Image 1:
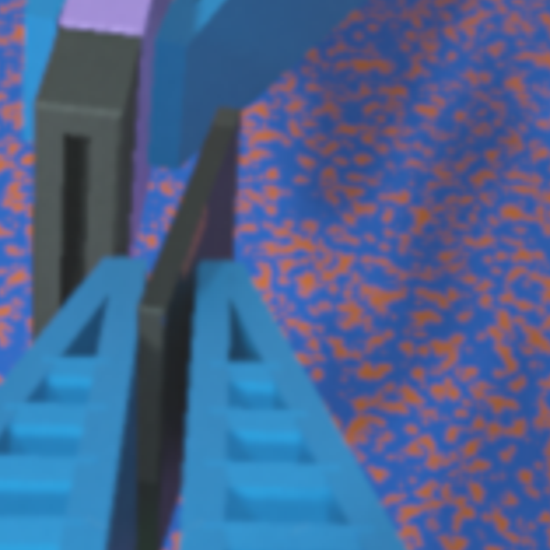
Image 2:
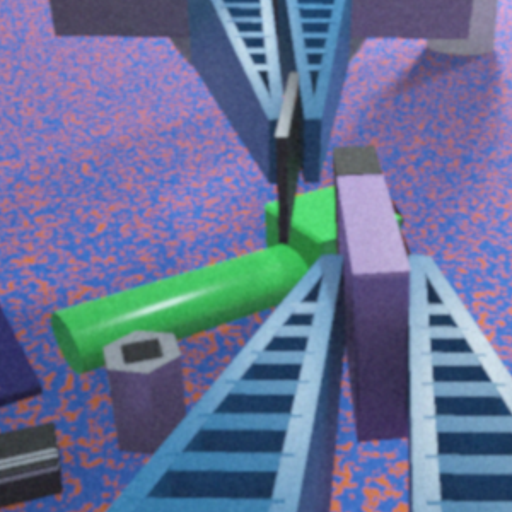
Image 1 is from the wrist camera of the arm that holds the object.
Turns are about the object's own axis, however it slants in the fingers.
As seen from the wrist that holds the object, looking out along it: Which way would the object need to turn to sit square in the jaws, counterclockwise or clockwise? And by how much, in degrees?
1° counterclockwise
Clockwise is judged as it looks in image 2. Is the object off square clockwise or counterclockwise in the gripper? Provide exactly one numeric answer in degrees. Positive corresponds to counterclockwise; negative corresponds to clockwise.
1
